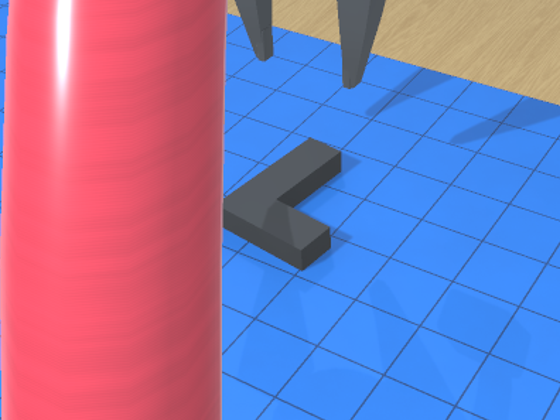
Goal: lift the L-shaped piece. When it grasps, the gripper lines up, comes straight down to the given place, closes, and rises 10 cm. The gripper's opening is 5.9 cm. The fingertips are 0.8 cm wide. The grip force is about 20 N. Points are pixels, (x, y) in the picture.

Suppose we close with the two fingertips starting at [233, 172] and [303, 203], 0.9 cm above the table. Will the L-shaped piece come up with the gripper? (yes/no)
yes
